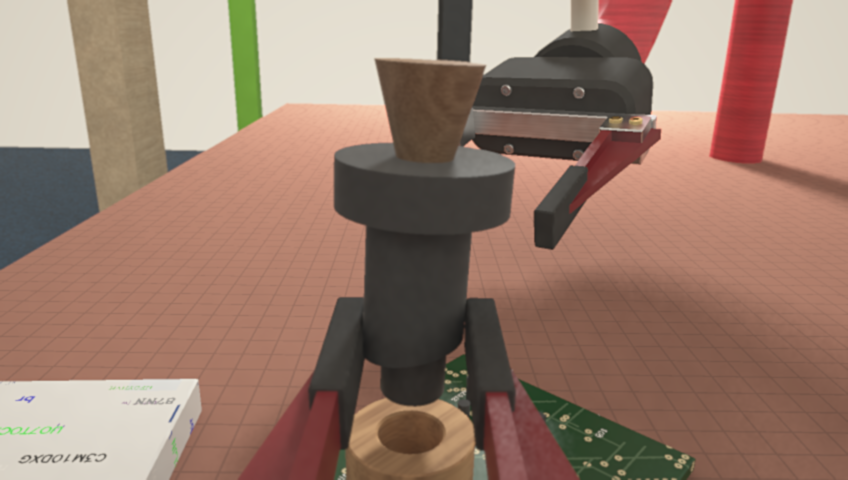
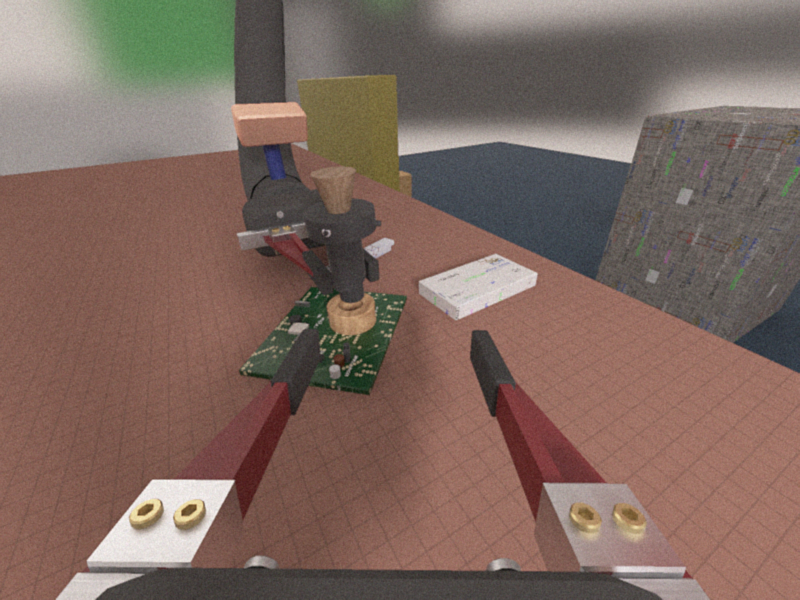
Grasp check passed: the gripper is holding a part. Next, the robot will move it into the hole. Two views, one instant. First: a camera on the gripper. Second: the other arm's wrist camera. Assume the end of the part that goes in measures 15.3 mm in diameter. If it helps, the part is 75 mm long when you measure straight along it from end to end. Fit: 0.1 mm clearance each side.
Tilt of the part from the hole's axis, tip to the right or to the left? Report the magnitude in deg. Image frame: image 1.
2° left
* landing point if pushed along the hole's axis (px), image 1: (411, 418)
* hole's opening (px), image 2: (350, 303)

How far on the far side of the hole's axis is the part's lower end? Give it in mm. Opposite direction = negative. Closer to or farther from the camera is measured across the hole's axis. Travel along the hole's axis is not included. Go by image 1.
5

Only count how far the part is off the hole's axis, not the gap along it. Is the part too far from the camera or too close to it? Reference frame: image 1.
Too far from the camera, by 5 mm.
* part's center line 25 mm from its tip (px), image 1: (417, 292)
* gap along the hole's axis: 8 mm

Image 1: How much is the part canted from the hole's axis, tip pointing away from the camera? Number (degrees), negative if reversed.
-1

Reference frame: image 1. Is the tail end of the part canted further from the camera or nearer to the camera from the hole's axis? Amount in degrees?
1° further
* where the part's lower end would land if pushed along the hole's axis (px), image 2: (353, 307)
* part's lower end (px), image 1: (411, 389)
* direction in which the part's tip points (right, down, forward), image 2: [0.05, 0.83, 0.56]
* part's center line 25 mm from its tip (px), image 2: (346, 260)
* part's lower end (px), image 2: (352, 296)
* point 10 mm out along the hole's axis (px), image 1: (411, 394)
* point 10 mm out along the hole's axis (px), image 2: (349, 290)
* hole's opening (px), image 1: (410, 431)
